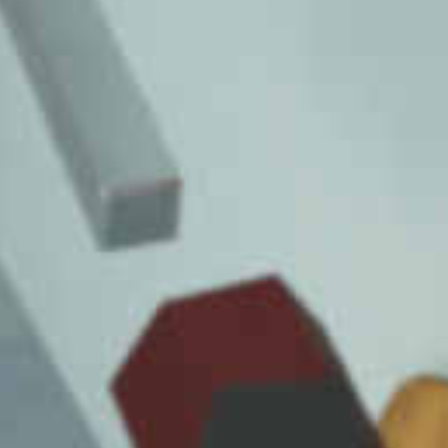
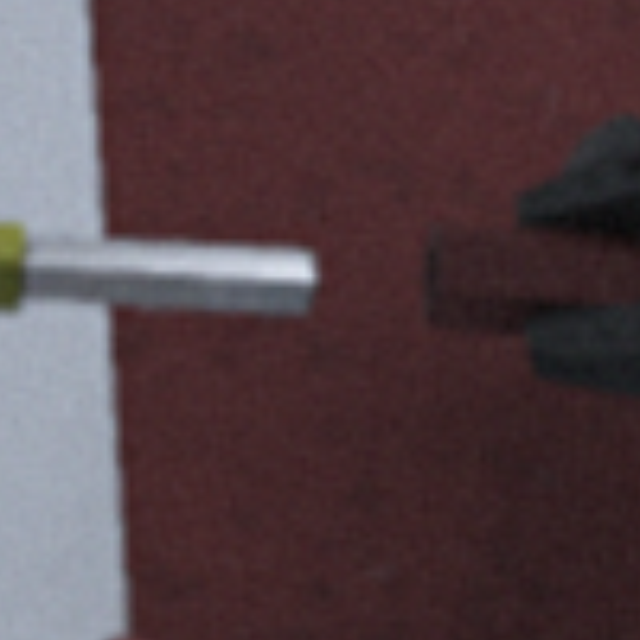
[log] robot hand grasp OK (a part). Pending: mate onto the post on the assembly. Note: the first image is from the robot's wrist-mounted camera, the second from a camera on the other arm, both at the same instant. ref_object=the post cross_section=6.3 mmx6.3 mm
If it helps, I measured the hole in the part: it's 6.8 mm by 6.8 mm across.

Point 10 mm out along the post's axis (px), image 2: [386, 289]
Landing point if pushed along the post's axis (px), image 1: [141, 186]
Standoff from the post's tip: 16 mm
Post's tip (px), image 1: [142, 220]
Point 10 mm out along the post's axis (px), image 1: [186, 317]
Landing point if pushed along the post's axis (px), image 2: [310, 266]
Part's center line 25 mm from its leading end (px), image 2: [608, 289]
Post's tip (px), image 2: [312, 284]
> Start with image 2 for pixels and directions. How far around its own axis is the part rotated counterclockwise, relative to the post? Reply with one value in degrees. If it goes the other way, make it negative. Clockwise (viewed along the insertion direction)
5
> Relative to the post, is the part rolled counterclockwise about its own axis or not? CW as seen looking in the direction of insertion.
Yes
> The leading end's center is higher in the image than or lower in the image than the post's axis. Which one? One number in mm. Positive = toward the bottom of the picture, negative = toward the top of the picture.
-2
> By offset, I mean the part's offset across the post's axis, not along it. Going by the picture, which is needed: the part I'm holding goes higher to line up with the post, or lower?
lower
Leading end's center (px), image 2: [430, 274]
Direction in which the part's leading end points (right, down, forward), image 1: [-0.36, -0.79, 0.50]
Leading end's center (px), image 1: [217, 352]
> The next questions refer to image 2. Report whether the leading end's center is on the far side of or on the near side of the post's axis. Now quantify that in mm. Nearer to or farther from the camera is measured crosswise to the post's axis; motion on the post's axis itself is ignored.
Far side, 2 mm
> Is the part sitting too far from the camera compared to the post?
Yes
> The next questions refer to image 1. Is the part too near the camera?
Yes
